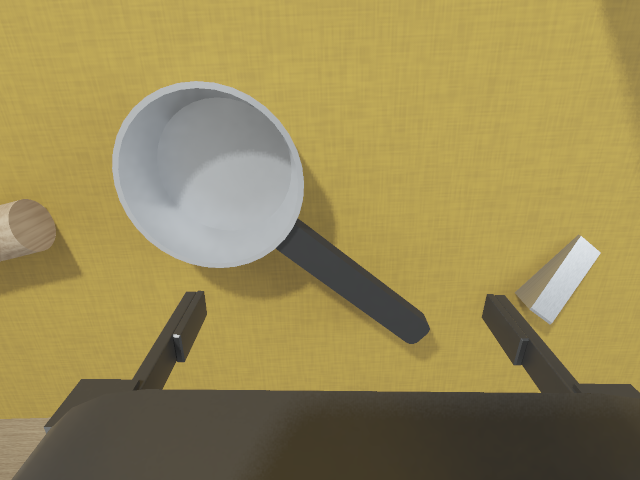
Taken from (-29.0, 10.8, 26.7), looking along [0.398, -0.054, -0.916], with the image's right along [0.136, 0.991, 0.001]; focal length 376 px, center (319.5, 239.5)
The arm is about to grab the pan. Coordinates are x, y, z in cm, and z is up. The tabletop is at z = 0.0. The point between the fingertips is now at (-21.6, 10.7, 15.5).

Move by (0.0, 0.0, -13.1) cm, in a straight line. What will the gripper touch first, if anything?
Nothing

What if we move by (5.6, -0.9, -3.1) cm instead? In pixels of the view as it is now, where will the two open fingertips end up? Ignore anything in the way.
(234, 365) and (435, 367)

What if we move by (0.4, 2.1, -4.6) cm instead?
(279, 249) and (489, 252)
